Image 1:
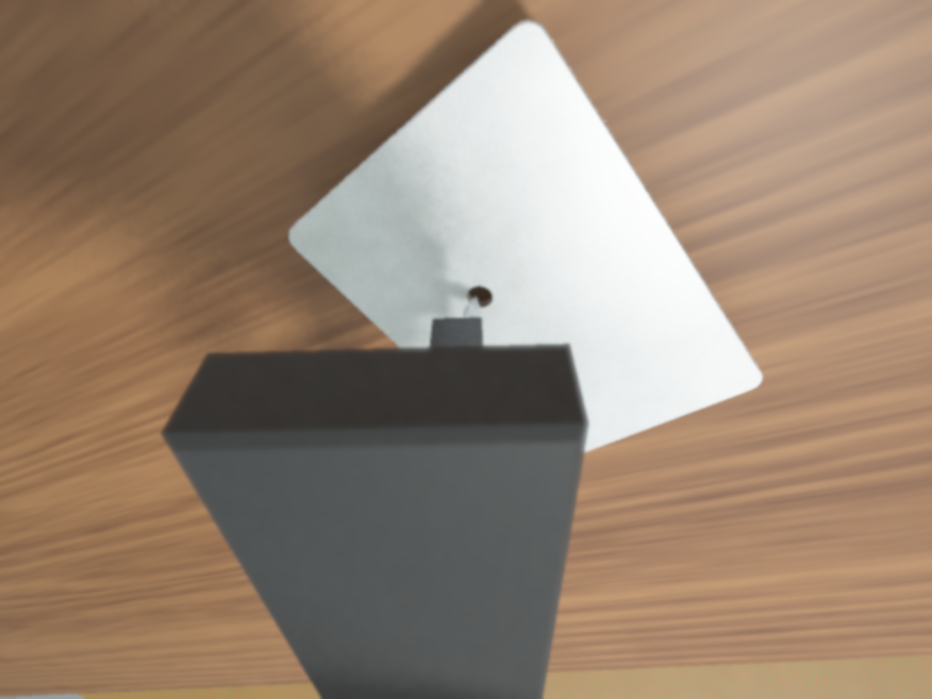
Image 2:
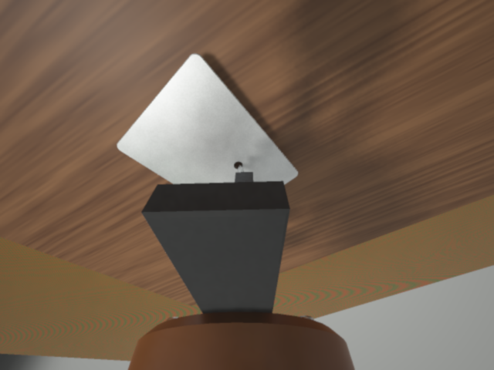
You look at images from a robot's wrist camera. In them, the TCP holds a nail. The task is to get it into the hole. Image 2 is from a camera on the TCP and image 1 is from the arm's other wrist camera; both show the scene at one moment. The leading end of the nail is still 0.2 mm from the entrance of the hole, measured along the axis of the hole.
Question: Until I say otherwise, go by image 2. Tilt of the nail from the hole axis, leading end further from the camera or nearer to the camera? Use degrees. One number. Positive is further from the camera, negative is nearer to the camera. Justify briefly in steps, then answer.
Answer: Leading end at (239,165)
10 mm back along its center line: (241,173)
If it were straight, that would be at (241,173)
The difference has a component of 0.0 px further from the camera
At about 1.12 px/mm, that's 0.0 / 1.12 = 0.0 mm
Its rear end leans asin(0.0 / 10) = 0° that way
So: 0
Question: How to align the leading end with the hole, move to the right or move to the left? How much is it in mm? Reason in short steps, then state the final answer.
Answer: Leading end at (239,165), hole at (238,165)
Gap along the axis ≈ 0.2 mm
Pushed straight in, it lands at (239,165)
Its miss has a component of 1.5 px to the right
Scale that way ≈ 1.32 px/mm
Offset = 1.5 / 1.32 = 1.1 mm
So: left, 1.1 mm
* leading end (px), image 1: (475,297)
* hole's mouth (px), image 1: (480,297)
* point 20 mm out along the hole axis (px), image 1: (470,344)
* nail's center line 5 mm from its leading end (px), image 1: (473,308)
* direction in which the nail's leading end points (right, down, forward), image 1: [0.14, -0.64, 0.76]
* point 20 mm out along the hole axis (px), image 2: (241,181)
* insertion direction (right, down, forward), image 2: [-0.13, -0.63, 0.76]
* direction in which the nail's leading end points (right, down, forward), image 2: [-0.13, -0.63, 0.76]
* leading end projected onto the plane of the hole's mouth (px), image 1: (475,297)
